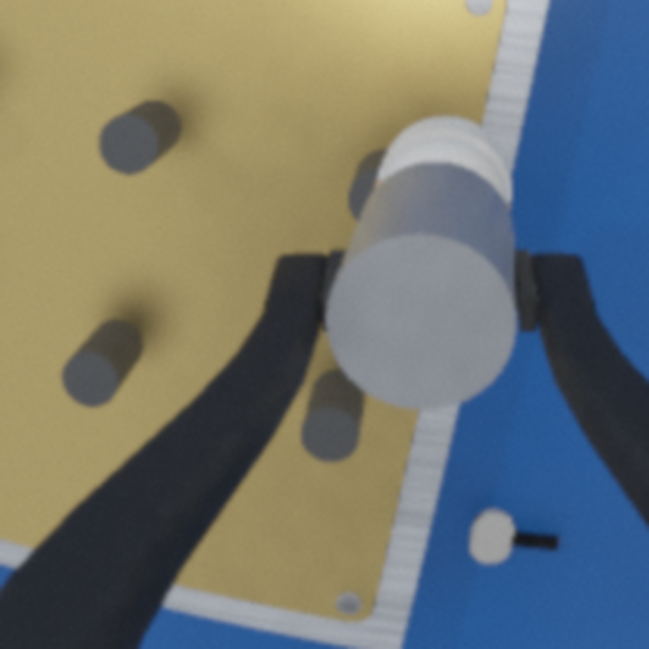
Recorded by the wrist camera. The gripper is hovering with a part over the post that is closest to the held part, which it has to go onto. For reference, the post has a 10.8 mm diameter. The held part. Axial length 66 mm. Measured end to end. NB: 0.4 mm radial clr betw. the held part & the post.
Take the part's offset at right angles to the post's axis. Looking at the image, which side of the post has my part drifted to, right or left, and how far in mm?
Right, 11.4 mm
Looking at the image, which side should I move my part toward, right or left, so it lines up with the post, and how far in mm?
Left, 11.4 mm
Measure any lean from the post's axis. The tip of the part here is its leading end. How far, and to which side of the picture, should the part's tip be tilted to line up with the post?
3° to the left
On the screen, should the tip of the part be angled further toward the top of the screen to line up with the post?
No
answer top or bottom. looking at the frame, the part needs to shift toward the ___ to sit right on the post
bottom
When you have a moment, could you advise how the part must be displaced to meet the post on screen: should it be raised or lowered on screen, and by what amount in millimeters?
Lowered, 5.7 mm
